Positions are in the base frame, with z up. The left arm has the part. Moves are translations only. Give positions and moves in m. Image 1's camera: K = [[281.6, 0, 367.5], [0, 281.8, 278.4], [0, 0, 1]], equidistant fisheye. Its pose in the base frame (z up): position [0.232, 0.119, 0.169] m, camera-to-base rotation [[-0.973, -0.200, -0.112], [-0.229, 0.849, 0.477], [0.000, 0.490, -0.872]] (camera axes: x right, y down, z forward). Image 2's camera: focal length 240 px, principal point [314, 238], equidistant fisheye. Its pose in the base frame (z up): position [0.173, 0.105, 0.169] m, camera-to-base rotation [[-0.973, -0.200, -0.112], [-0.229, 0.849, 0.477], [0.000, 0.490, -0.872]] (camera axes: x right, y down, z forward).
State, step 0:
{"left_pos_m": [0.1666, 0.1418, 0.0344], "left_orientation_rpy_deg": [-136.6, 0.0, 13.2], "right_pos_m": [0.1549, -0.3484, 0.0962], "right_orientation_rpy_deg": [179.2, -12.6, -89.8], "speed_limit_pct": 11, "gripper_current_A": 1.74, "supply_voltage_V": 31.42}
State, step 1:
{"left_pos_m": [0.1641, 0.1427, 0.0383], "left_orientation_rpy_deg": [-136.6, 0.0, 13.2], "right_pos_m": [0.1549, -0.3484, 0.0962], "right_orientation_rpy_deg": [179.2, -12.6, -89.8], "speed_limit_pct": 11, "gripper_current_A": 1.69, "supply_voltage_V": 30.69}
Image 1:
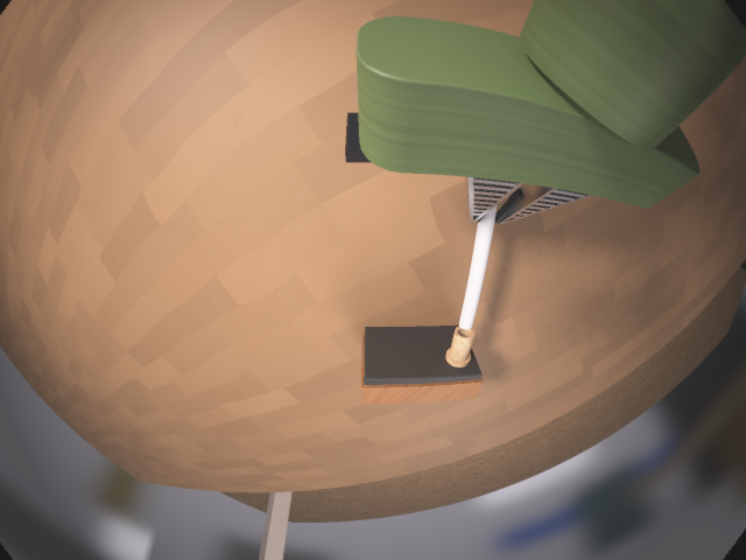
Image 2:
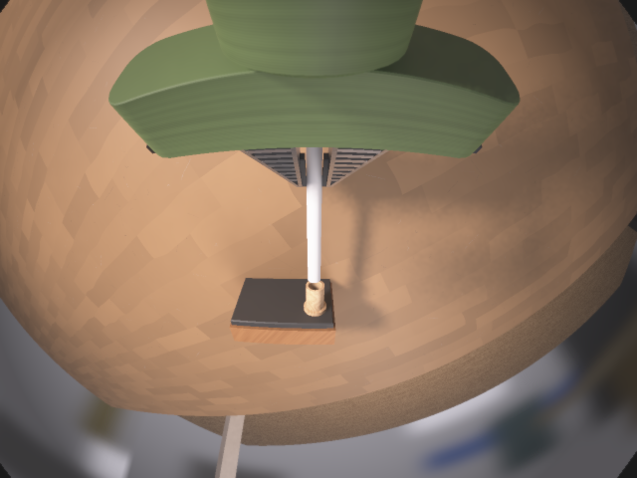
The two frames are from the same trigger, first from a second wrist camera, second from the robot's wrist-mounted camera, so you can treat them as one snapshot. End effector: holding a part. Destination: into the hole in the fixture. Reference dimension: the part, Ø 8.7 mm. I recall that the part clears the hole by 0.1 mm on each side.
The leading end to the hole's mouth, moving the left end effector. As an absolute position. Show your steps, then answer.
Now at [0.1641, 0.1427, 0.0383]
Move by [-0.0019, 0.0053, 0.0002]
x: 0.1641 - 0.0019 = 0.1622
y: 0.1427 + 0.0053 = 0.1480
z: 0.0383 + 0.0002 = 0.0385
Final answer: [0.1622, 0.1480, 0.0385]
